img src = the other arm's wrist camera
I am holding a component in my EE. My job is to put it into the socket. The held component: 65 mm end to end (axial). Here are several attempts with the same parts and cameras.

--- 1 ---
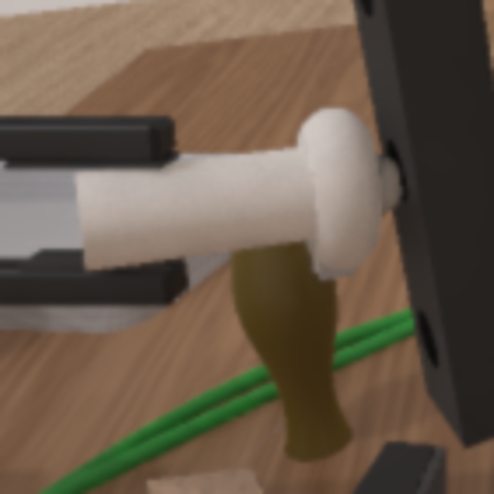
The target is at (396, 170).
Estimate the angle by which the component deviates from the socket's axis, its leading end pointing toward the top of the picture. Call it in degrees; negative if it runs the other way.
-8

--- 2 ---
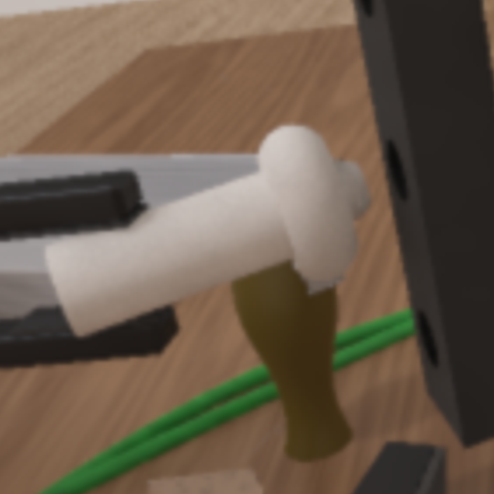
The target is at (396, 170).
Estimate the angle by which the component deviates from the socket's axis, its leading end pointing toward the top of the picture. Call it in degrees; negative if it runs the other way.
5

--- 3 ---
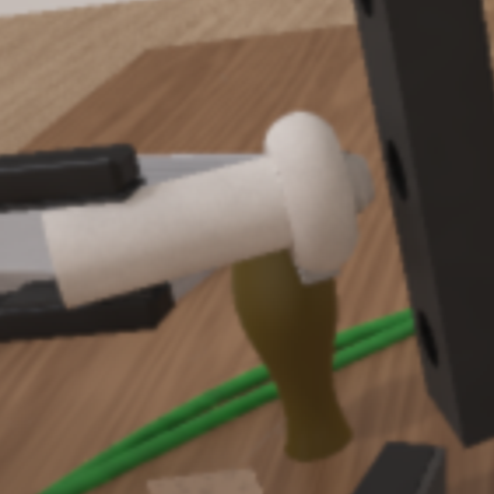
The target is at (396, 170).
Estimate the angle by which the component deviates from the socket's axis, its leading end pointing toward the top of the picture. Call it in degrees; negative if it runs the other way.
0

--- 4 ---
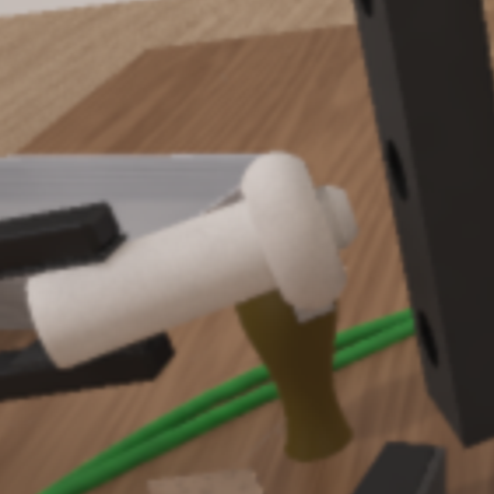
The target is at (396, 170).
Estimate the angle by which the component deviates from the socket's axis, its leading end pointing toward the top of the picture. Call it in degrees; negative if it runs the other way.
5

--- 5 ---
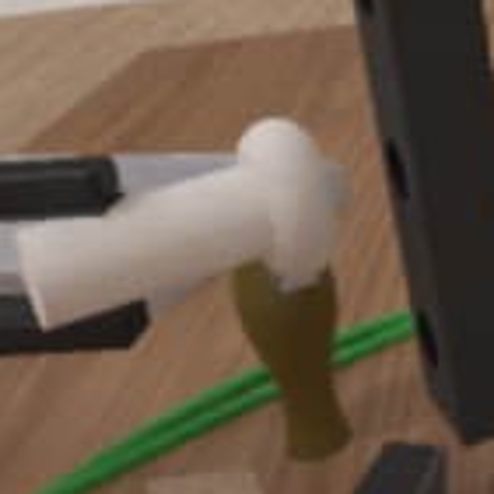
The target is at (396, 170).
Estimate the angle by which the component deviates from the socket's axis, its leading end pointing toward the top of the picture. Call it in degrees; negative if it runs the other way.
3

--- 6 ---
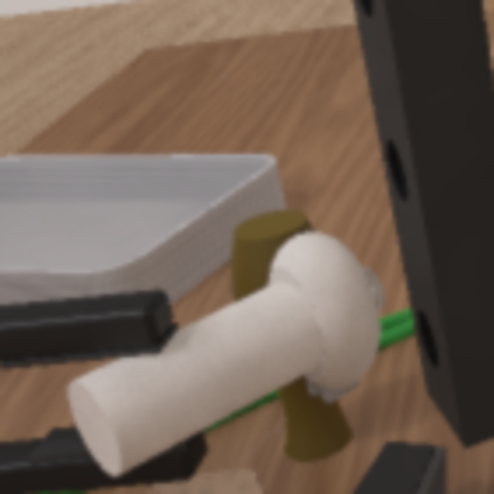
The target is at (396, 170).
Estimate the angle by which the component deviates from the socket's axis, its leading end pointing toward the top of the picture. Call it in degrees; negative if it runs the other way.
9

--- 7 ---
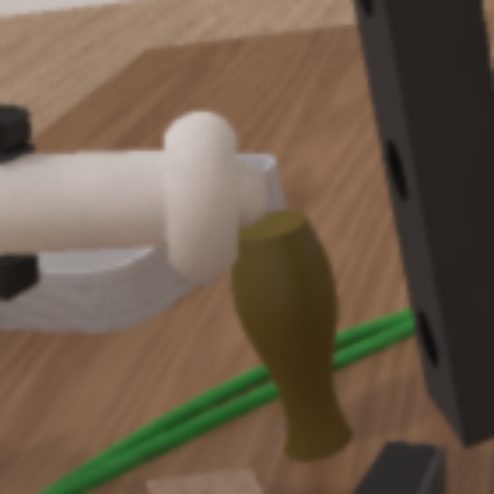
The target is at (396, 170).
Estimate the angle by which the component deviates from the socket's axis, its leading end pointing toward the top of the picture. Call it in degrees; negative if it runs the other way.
-13

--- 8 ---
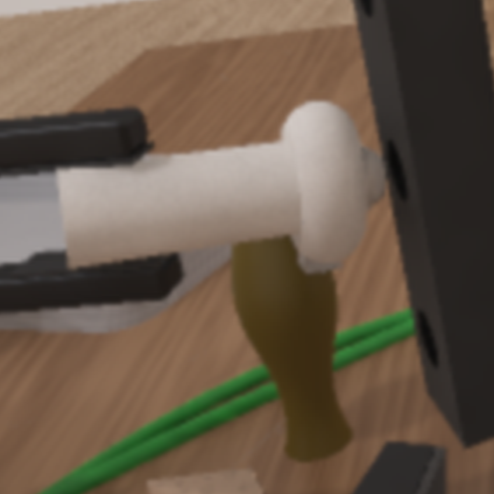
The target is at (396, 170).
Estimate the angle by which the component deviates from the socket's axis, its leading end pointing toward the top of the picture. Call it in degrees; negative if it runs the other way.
-7
